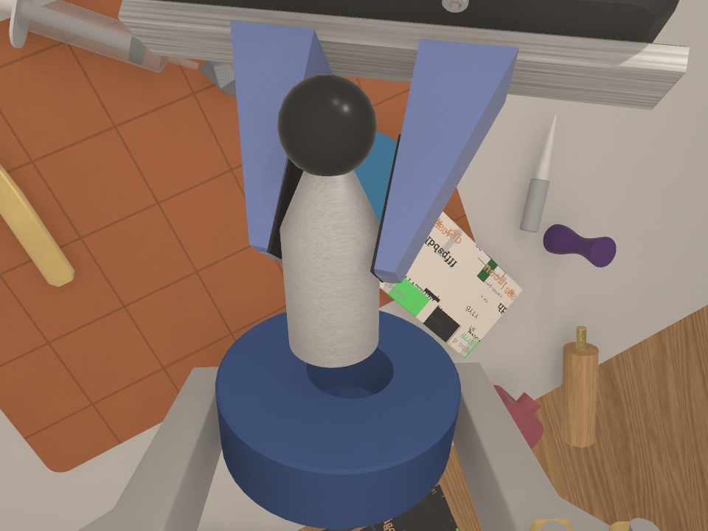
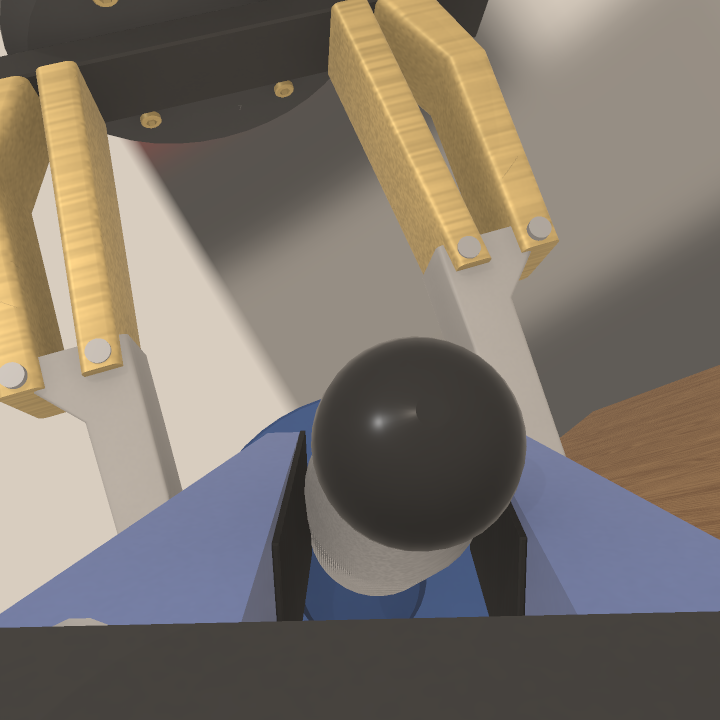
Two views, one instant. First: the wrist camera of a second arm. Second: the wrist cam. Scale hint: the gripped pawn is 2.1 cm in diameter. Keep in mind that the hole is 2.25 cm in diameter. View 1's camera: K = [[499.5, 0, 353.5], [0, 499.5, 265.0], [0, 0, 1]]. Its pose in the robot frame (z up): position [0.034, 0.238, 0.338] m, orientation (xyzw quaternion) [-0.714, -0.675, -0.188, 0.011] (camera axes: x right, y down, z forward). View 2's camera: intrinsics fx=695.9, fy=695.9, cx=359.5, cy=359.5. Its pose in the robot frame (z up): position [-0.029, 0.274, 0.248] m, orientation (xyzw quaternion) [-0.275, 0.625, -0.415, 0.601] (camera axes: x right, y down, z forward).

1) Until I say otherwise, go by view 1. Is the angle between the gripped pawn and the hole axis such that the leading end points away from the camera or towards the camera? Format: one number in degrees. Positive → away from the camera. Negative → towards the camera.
-1
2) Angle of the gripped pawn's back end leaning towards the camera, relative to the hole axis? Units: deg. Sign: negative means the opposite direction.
-1
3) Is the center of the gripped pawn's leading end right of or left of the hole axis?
Left
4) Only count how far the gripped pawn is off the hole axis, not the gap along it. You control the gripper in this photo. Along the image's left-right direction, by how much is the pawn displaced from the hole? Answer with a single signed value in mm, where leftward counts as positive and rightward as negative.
+4.3 mm
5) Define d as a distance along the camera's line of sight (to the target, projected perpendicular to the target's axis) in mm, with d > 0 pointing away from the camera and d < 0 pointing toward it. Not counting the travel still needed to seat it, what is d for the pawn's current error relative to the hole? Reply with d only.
-5.2
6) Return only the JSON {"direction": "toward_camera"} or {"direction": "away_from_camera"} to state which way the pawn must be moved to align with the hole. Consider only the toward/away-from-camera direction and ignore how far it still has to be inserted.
{"direction": "away_from_camera"}
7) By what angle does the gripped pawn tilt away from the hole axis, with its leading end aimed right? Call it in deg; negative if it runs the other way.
3
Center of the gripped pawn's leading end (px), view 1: (334, 340)
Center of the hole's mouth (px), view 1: (350, 367)
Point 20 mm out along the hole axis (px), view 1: (353, 302)
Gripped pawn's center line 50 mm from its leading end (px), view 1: (327, 124)
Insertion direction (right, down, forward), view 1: [-0.05, 0.87, 0.48]
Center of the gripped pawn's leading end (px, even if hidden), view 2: (376, 525)
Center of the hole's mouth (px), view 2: (360, 573)
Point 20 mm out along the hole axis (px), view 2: (358, 561)
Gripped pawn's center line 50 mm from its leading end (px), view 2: (418, 441)
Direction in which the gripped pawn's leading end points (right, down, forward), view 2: [-0.05, 0.37, 0.93]
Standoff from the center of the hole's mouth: 12.4 mm
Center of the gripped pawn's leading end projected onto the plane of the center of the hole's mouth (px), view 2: (375, 535)
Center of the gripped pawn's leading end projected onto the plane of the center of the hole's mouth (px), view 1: (332, 380)
